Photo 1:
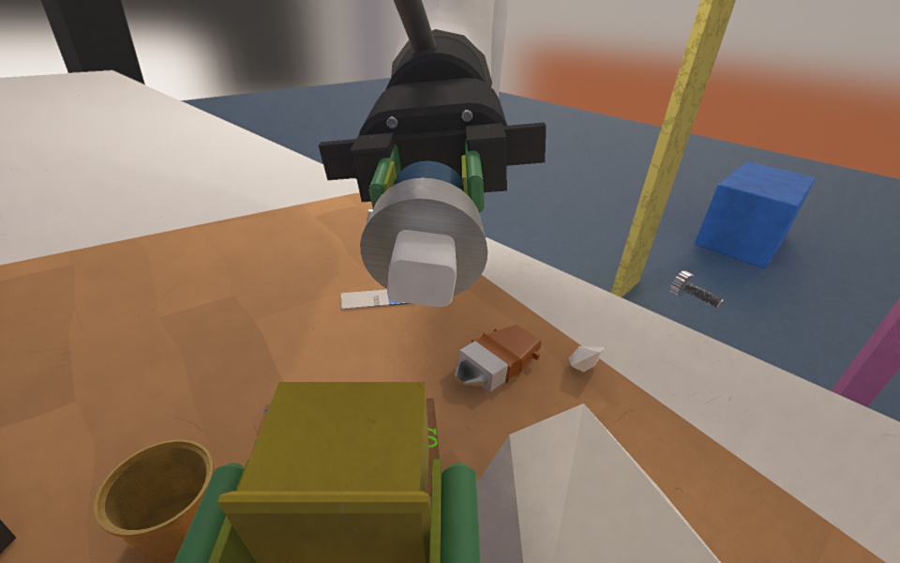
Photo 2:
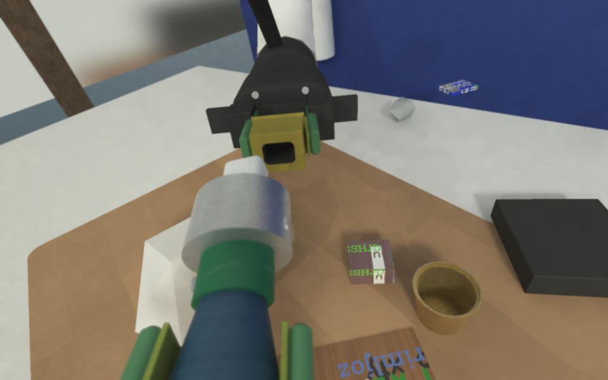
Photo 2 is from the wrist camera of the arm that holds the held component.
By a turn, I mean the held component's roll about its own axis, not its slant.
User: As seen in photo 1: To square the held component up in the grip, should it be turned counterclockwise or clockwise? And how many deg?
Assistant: Counterclockwise, 13°
